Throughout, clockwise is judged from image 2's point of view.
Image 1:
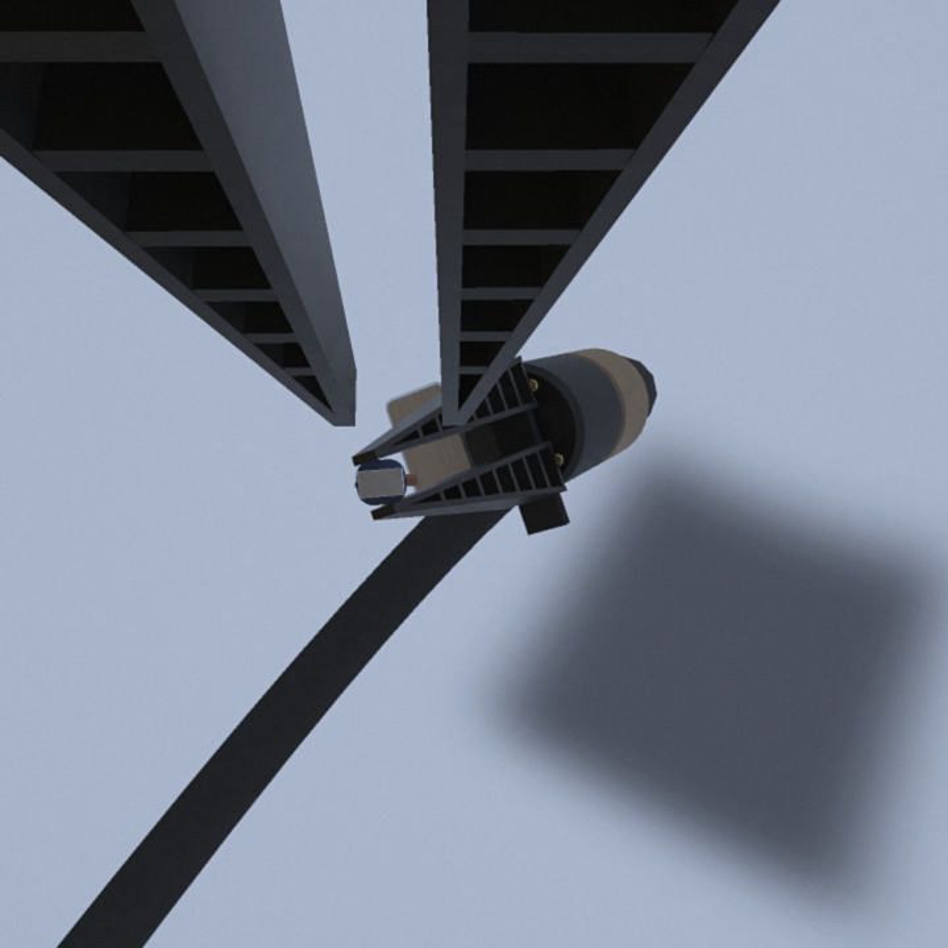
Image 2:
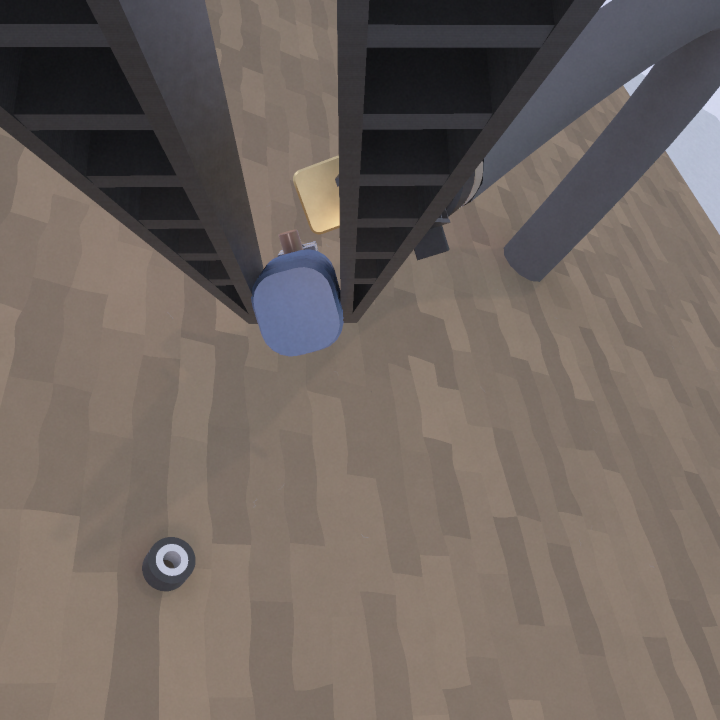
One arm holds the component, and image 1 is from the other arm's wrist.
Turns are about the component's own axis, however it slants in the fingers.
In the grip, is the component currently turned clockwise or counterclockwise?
Counterclockwise
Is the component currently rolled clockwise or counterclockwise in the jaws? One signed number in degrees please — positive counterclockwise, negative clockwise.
14.5
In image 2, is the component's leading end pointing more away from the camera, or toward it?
Away
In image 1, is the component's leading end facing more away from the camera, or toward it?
Toward
